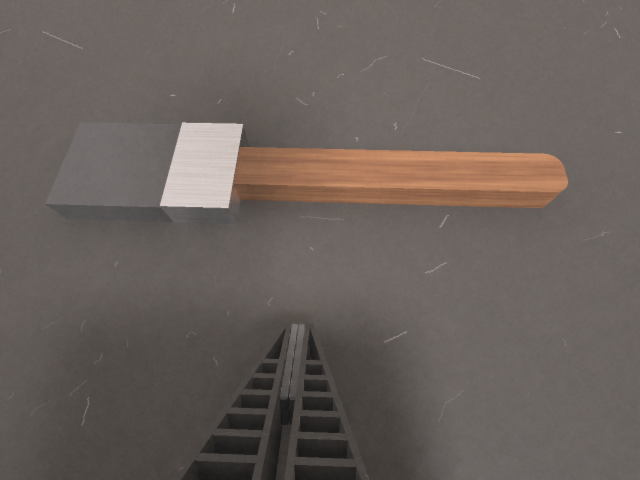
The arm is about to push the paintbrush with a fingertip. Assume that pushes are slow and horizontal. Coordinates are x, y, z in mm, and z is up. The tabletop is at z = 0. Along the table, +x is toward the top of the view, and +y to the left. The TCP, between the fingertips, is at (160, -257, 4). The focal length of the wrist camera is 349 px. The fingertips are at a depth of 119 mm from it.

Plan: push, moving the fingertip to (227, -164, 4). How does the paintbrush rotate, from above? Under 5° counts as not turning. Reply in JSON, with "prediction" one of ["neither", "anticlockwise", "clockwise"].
{"prediction": "clockwise"}

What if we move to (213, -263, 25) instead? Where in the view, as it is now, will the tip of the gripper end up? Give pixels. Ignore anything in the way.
(314, 172)

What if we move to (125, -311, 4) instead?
(478, 458)
